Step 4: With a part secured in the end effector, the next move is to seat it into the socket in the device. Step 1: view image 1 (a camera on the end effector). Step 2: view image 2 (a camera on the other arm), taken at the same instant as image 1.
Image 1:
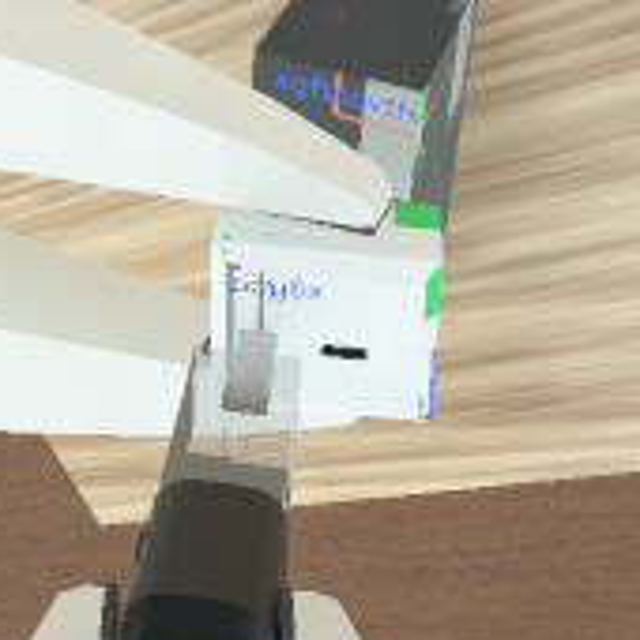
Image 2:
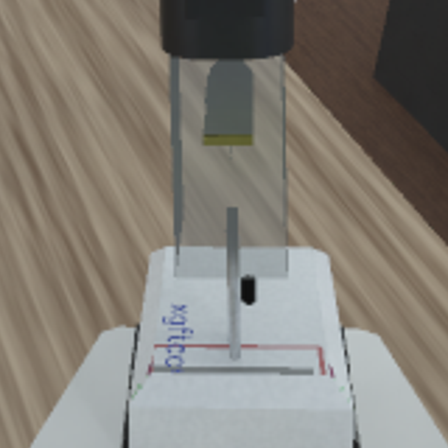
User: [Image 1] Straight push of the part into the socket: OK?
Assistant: Not yet. Move the part 11.4 mm right and 0.8 mm farther from the camera. Then push it straight in.
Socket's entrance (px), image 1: [344, 352]
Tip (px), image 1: [257, 334]
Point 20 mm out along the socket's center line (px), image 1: [335, 458]
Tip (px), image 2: [235, 345]
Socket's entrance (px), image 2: [248, 289]
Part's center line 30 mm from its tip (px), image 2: [229, 94]
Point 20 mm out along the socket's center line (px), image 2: [248, 138]
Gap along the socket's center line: 0.4 mm
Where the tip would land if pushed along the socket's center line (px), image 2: [235, 348]
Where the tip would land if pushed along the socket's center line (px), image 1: [258, 332]
